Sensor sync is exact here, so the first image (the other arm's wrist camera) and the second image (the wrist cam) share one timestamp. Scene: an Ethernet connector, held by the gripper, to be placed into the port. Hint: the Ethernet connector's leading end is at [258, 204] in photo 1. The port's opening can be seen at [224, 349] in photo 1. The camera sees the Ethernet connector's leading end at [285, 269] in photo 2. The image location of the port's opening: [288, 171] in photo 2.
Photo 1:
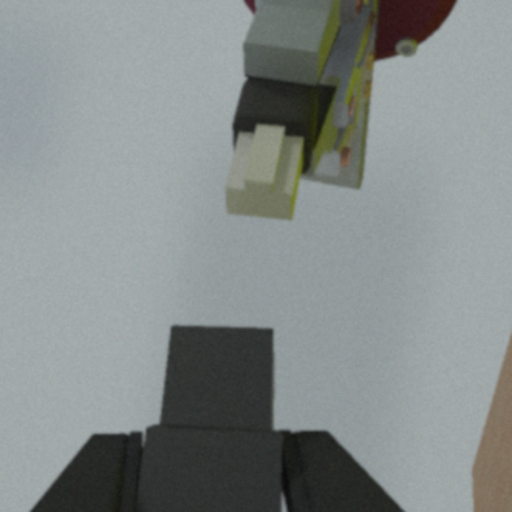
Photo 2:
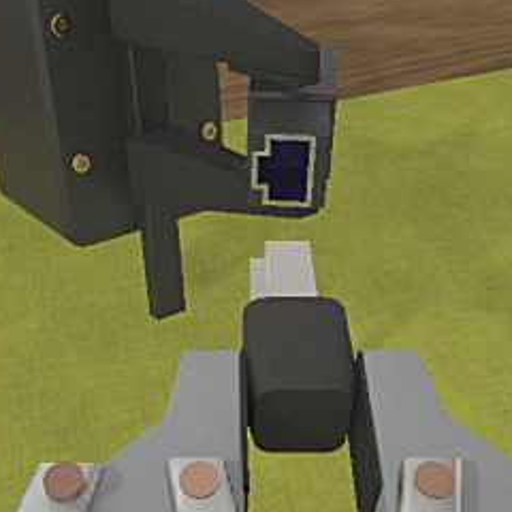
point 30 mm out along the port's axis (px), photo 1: [235, 197]
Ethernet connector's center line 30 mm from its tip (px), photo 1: [282, 96]
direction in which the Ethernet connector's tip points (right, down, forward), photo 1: [-0.21, 0.69, -0.69]
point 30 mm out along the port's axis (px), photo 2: [285, 251]
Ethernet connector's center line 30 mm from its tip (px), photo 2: [300, 409]
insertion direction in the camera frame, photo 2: [0.09, -0.56, 0.82]
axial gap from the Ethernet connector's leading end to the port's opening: 28.5 mm
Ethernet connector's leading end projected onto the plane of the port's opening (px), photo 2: [288, 191]
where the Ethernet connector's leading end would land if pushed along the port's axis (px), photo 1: [252, 351]

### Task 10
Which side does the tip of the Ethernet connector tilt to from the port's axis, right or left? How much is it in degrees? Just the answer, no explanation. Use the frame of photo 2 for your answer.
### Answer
left, 5.1°

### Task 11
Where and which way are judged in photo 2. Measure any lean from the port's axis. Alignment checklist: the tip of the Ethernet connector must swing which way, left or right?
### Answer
right

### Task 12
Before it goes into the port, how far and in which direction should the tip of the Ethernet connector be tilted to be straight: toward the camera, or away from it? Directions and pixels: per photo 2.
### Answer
6.9° away from the camera

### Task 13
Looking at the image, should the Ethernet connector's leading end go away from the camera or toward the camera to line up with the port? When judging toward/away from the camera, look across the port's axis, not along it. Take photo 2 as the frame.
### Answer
toward

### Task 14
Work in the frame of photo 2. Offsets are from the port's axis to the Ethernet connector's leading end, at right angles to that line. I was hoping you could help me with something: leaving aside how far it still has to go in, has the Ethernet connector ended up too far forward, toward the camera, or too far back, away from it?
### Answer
back

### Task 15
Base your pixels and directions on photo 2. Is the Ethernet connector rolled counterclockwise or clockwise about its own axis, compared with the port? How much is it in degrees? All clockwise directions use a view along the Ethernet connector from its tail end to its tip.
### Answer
0.0°
